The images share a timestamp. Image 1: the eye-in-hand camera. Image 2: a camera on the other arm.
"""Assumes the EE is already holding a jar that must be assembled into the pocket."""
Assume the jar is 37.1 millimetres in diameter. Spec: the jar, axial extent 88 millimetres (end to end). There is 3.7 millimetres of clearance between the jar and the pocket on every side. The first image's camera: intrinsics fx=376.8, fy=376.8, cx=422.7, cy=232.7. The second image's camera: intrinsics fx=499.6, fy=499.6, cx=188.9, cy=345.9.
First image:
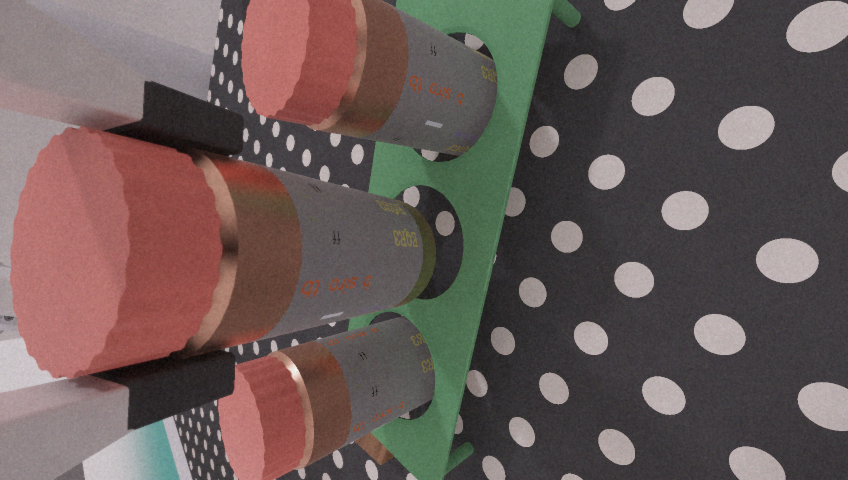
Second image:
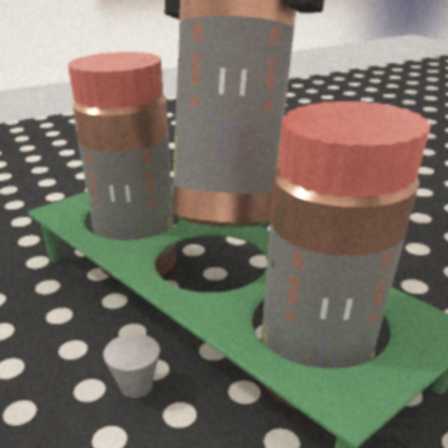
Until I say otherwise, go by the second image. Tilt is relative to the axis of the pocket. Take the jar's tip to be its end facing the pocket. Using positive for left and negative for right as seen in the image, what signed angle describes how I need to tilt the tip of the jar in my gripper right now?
-4°

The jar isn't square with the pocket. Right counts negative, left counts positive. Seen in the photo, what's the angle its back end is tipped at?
-4°

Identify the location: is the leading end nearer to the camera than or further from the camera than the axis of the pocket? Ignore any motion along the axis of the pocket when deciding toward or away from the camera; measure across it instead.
Further

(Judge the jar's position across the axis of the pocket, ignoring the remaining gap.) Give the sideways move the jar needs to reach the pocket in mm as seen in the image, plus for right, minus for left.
-3.9 mm

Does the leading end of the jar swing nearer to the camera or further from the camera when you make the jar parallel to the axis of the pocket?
Further

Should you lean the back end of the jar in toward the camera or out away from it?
toward
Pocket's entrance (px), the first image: [416, 242]
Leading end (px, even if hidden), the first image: [390, 253]
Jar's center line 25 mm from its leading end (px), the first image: [345, 252]
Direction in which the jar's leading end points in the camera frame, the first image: [0.45, 0.05, 0.89]
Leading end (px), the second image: [221, 218]
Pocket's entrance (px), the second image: [211, 259]
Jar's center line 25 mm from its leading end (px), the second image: [227, 146]
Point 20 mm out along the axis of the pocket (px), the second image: [210, 211]
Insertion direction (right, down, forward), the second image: [0.03, 0.76, 0.65]
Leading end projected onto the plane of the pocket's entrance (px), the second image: [221, 257]
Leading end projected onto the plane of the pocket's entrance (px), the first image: [422, 249]

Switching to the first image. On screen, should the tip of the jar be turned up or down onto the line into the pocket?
up

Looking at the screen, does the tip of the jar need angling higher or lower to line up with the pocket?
Higher
